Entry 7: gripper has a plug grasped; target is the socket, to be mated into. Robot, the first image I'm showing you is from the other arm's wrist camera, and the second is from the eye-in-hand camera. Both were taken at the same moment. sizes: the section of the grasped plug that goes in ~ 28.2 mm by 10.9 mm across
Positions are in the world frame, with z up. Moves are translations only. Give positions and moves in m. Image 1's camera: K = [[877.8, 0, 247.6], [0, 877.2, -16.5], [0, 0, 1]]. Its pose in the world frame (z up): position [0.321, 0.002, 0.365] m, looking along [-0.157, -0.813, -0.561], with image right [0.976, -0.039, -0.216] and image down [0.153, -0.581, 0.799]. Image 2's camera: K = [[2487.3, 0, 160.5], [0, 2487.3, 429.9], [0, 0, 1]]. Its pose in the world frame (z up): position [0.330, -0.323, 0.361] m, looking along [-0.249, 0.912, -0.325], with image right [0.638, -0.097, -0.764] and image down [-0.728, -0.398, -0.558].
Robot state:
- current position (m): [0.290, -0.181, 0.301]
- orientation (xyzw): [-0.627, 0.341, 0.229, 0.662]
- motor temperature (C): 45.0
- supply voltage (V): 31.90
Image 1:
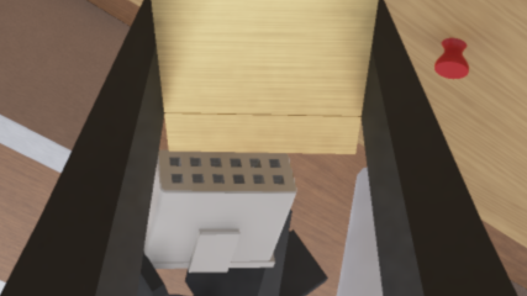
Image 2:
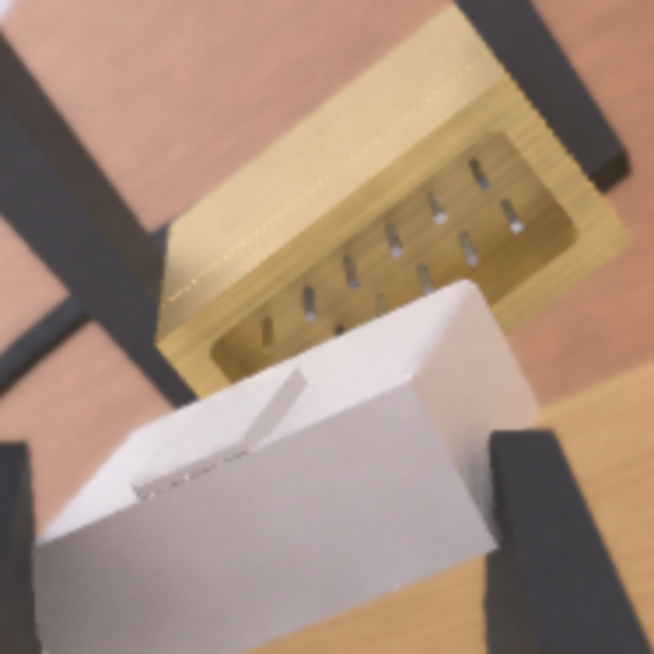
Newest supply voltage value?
31.90 V
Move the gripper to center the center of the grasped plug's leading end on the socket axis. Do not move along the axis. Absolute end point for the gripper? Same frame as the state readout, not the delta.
[0.297, -0.181, 0.300]
